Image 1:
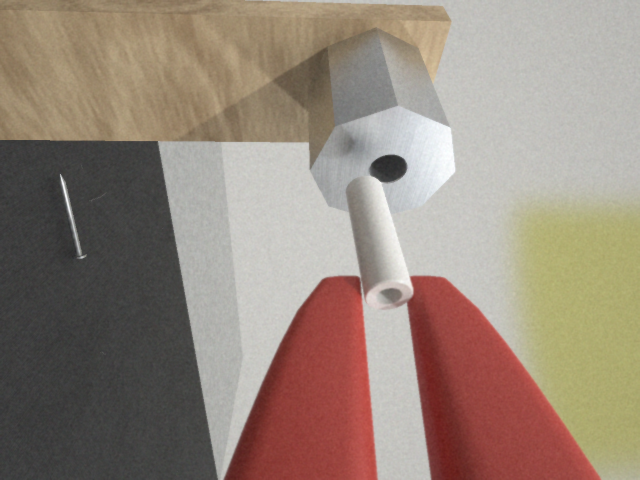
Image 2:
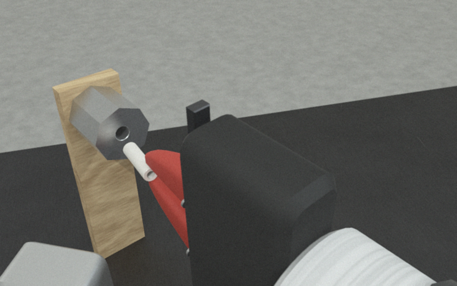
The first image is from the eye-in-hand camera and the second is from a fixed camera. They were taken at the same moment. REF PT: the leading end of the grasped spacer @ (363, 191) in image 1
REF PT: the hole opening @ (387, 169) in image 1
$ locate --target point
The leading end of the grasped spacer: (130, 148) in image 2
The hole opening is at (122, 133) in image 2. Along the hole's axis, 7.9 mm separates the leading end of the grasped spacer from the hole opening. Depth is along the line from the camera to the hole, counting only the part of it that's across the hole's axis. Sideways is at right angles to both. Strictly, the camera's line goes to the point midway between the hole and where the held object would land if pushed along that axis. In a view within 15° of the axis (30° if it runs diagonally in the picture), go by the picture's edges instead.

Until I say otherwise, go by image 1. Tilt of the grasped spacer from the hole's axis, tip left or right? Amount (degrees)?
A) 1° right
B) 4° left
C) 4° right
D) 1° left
B
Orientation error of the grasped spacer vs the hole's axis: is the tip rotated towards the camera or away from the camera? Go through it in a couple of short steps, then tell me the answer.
If it were straight, the grasped spacer would be seen about 46° from end-on
It's seen about 39° from end-on
Its rear end leans 46 - 39 = 7° towards the camera, so its tip points away from the camera
Final answer: away
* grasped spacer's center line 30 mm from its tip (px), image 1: (388, 292)
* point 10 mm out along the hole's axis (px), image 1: (393, 198)
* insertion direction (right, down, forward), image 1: [-0.03, -0.79, 0.61]
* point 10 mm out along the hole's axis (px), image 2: (130, 140)
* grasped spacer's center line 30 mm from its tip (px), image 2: (150, 173)
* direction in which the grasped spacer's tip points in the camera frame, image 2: [-0.53, -0.46, 0.72]
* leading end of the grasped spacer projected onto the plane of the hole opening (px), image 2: (123, 143)
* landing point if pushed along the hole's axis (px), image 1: (360, 168)
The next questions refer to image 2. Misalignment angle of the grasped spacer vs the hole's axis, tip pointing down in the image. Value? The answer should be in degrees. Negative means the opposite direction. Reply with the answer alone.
-6
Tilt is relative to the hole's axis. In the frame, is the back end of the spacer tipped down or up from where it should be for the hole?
down
